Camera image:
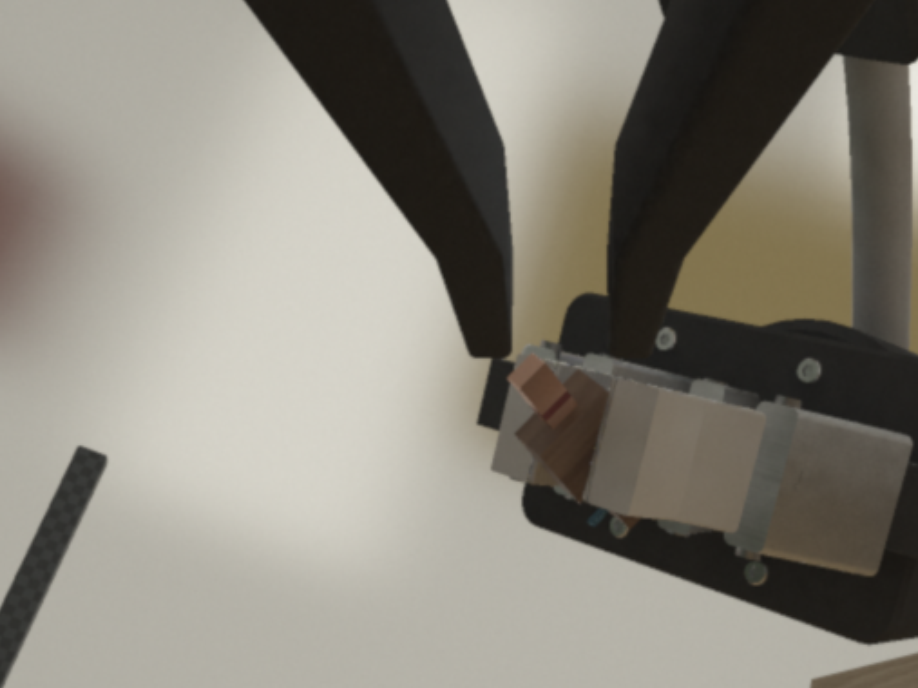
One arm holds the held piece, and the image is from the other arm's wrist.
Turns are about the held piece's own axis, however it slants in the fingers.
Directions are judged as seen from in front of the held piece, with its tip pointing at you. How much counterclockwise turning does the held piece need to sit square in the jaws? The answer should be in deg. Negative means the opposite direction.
19

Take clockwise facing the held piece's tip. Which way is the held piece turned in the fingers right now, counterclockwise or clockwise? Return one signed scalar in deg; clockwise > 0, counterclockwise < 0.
19

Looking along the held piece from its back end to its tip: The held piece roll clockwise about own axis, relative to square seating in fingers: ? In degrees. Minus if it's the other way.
-19

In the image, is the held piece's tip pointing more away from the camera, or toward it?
Toward
